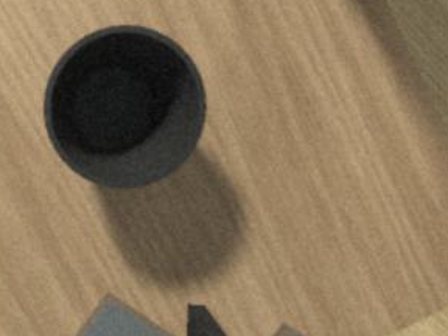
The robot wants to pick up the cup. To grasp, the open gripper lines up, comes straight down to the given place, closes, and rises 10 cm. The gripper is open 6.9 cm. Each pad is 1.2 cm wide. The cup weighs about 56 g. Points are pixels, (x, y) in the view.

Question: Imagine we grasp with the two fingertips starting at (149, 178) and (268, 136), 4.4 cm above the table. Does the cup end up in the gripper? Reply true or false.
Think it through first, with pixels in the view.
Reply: Way in: a finger hits the cup at (154, 182).
Answer: false
